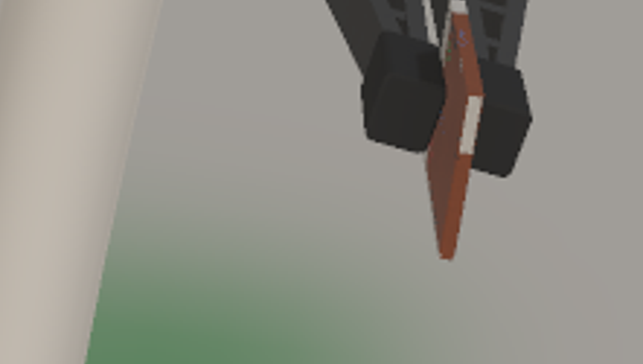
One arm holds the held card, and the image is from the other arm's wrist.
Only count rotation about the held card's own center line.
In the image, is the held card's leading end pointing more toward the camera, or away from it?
Toward
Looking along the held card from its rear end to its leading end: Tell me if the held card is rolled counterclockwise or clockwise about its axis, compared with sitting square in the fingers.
Clockwise
